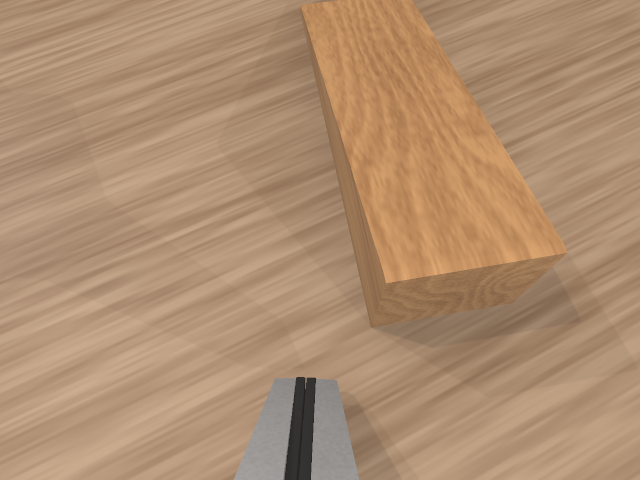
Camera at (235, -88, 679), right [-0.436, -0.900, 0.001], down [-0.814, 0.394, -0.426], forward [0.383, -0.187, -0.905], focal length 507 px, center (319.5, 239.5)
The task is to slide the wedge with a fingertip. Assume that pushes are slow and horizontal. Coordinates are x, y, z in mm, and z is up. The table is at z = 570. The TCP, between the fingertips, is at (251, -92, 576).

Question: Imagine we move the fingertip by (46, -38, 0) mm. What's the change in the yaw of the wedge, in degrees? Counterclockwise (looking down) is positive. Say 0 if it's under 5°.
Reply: 0

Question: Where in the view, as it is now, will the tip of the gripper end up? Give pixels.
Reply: (365, 146)
